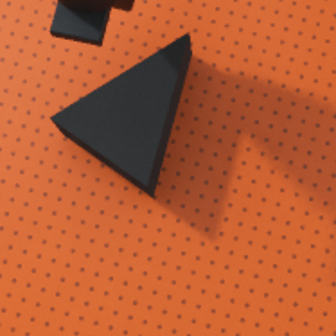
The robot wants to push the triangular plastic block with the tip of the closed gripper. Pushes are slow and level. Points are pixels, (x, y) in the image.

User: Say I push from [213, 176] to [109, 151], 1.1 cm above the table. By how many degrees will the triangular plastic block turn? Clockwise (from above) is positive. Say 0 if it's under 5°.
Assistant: 32
